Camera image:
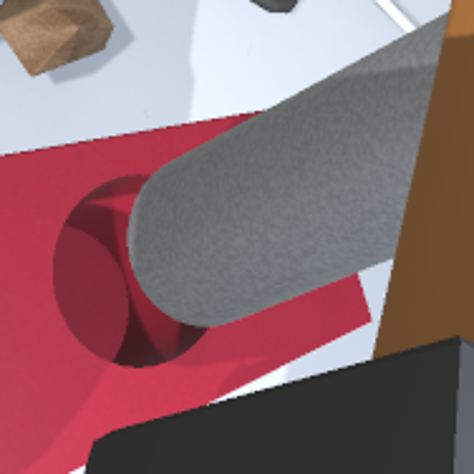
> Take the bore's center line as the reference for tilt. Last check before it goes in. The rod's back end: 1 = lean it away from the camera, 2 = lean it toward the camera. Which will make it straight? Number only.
1
